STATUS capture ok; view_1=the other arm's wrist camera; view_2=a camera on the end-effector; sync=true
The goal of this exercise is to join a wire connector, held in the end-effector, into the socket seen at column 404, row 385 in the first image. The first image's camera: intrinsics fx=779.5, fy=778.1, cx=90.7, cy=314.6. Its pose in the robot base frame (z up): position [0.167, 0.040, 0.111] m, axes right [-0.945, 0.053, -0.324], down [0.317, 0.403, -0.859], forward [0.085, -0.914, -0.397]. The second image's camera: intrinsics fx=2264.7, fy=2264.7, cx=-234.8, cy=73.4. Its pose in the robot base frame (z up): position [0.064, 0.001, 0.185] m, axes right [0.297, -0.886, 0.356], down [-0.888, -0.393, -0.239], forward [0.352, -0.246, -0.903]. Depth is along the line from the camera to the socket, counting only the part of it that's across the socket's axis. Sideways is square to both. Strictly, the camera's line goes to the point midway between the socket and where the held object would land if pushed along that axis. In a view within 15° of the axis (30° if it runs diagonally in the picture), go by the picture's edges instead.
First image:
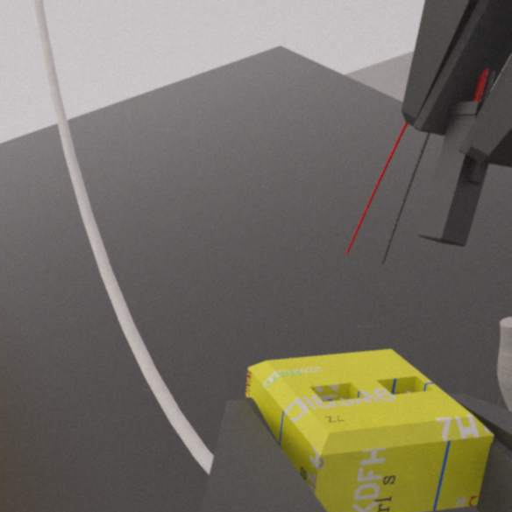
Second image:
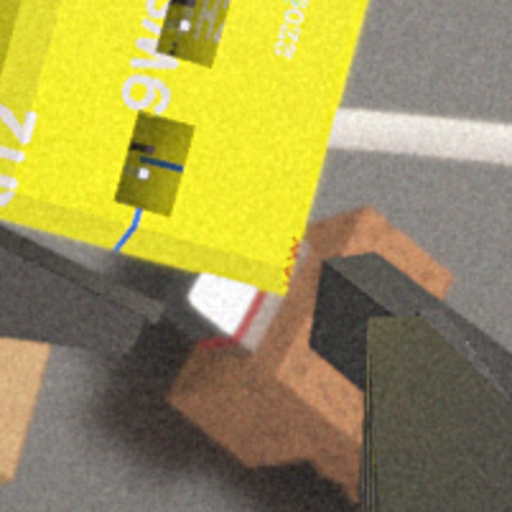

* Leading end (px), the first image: [441, 241]
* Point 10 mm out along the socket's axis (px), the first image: [414, 332]
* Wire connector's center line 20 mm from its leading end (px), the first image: [474, 122]
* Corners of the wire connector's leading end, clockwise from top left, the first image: [417, 236], [440, 240], [465, 247], [441, 243]
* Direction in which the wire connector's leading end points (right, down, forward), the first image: [-0.22, 0.97, 0.12]
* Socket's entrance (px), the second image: [154, 163]
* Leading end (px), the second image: [338, 297]
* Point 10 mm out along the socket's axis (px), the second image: [208, 176]
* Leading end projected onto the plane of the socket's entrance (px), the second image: [196, 251]
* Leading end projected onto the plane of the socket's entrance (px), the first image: [417, 367]

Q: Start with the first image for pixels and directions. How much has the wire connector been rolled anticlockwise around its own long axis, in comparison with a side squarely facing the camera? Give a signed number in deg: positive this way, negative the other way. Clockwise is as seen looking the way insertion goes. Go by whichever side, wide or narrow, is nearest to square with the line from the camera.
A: -34

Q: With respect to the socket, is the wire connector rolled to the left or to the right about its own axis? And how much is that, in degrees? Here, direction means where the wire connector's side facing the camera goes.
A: Right, 19°

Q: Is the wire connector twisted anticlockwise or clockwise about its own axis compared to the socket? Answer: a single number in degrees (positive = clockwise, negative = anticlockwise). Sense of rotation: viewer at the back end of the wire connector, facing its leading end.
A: -19

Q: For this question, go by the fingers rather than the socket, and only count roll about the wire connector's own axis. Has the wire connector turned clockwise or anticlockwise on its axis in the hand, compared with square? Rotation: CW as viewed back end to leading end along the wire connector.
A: Clockwise

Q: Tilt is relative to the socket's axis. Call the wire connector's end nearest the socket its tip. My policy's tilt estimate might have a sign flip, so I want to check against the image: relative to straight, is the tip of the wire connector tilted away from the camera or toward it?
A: The tip is tilted toward the camera.

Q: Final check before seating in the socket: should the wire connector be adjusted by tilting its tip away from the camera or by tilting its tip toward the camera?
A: It should be adjusted by tilting its tip 20° away from the camera.

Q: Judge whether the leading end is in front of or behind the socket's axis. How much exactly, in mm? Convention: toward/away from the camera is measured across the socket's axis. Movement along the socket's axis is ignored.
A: Behind, 8 mm

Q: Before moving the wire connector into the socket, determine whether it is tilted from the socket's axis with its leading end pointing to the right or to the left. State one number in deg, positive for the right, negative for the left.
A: -5

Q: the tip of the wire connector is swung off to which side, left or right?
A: left

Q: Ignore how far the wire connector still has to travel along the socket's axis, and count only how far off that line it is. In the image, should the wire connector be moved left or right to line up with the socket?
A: Left

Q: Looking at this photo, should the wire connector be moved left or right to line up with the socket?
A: It should be moved left.

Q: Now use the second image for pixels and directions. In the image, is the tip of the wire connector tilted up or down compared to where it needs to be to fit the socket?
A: up

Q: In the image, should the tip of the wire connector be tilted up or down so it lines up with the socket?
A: down

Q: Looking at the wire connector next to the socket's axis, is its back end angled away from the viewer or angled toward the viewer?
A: Away

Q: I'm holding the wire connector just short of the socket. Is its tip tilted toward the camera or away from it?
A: Toward the camera.
